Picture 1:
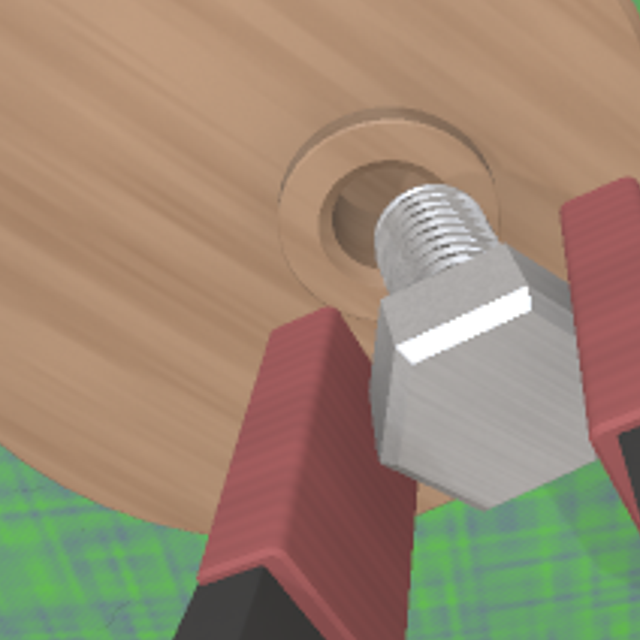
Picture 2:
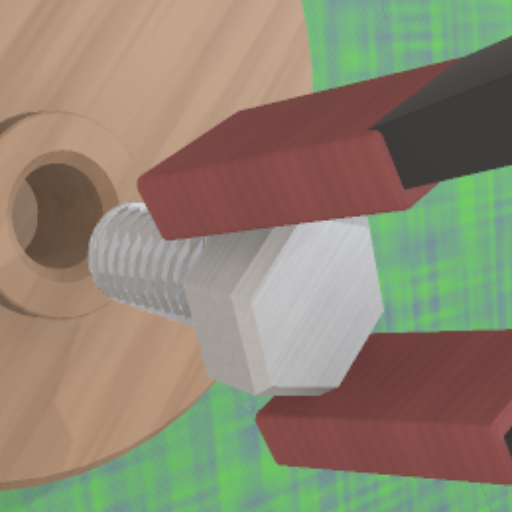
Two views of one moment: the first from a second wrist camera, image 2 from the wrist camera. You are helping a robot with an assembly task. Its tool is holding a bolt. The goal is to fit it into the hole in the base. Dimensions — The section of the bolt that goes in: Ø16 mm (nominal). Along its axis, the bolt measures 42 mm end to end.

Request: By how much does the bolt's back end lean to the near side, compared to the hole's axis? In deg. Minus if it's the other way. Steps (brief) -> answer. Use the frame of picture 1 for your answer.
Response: Tip at [429, 234]
30 mm back along its center line: [481, 353]
If it were straight, that would be at [449, 355]
The difference has a component of 3.6 px to the far side
At about 7.48 px/mm, that's 3.6 / 7.48 = 0.5 mm
Its back end leans asin(0.5 / 30) = 1° that way, so its tip points to the near side
=> -1
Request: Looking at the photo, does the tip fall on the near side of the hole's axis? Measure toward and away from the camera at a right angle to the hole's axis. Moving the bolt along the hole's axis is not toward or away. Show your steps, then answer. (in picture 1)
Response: Picture 1: tip at [429, 234], hole at [389, 226]
Picture 2: tip at [128, 251], hole at [66, 216]
Let g be the gap along the axis, d the offset away from picture 1's camera, and s the offset to the right in picture 1
s ≈ 5.4 mm
In picture 1 it looks 1.7 mm out along the axis: 0.44 g + 0.9 d - 0.03 s = 1.7
In picture 2 it looks 9.4 mm out along the axis: 0.55 g - 0.83 d + 0.13 s = 9.4
Solving: g = 10.9 mm, d = -3.3 mm
=> Yes
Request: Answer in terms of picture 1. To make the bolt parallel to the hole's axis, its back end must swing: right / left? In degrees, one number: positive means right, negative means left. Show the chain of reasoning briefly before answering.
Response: Tip at [429, 234]
30 mm back along its center line: [481, 353]
If it were straight, that would be at [449, 355]
The difference has a component of 31.7 px right
At about 8.95 px/mm, that's 31.7 / 8.95 = 3.5 mm
Its back end leans asin(3.5 / 30) = 7° that way, so its tip points left
=> -7
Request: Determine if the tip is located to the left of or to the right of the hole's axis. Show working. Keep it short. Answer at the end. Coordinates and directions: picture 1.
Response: Tip at [429, 234], hole at [389, 226]
Gap along the axis ≈ 10.9 mm
Pushed straight in, it lands at [424, 200]
Its miss has a component of 37.7 px right
Scale that way ≈ 6.93 px/mm
Offset = 37.7 / 6.93 = 5.4 mm
=> Right
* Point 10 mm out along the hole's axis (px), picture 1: [392, 258]
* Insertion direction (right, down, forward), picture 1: [-0.12, -0.47, 0.87]
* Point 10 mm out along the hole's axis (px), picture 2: [103, 218]
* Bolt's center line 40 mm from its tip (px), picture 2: [310, 302]
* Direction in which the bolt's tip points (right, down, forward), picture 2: [-0.71, -0.23, 0.66]
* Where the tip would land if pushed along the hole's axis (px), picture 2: [87, 248]
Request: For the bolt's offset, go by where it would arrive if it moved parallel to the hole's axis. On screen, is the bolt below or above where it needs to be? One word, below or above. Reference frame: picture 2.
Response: below
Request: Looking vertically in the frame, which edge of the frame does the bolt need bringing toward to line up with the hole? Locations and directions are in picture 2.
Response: The top edge
